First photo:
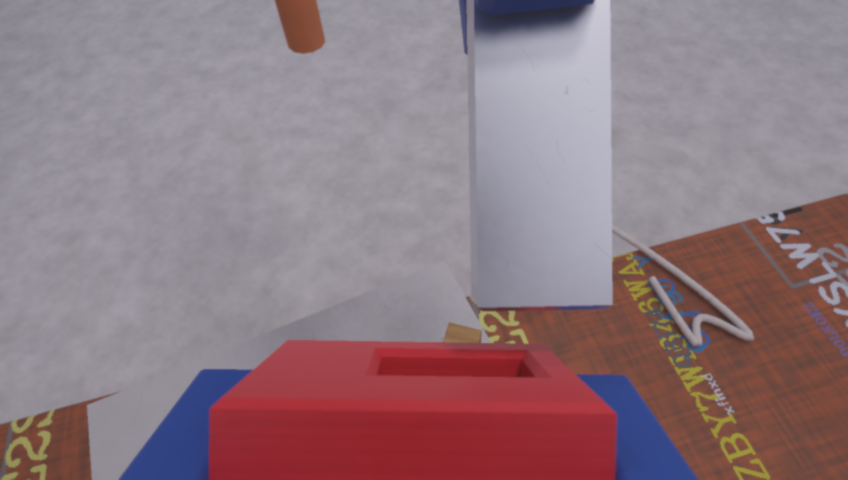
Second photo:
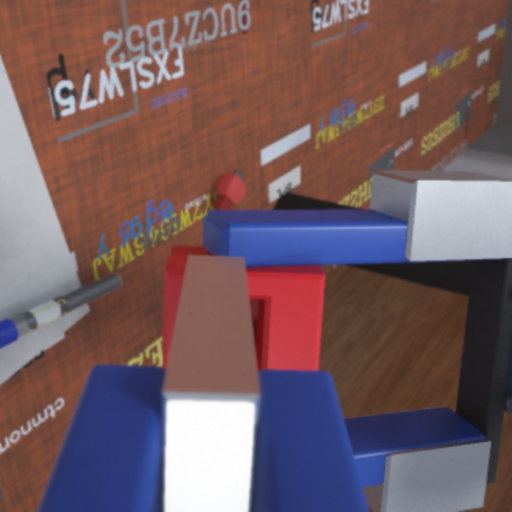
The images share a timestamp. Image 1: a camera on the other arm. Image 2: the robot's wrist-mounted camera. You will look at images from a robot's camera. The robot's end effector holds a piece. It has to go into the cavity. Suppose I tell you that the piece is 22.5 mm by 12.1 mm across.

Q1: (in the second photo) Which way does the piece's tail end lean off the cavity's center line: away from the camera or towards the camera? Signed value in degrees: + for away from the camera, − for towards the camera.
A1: +2
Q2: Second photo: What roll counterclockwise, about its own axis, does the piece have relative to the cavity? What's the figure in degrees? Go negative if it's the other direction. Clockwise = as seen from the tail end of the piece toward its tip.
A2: 0
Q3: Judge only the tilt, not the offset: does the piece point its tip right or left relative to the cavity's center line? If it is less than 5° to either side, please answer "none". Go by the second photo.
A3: none
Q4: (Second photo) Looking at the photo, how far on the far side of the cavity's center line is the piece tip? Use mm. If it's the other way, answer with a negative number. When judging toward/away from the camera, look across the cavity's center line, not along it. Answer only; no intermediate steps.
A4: -15.0
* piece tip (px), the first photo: (537, 305)
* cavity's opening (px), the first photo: (454, 361)
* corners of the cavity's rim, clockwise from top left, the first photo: (381, 349), (521, 351), (541, 375), (374, 372)
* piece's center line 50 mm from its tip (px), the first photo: (534, 22)
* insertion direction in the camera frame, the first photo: [-0.02, 1.00, 0.03]
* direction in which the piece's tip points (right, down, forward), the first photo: [0.02, 1.00, 0.03]
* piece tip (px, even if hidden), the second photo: (214, 303)
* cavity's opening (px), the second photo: (230, 352)
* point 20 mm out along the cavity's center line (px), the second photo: (230, 388)
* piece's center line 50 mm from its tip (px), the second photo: (210, 420)
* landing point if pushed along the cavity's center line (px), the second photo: (214, 291)
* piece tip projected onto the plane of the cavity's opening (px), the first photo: (536, 356)
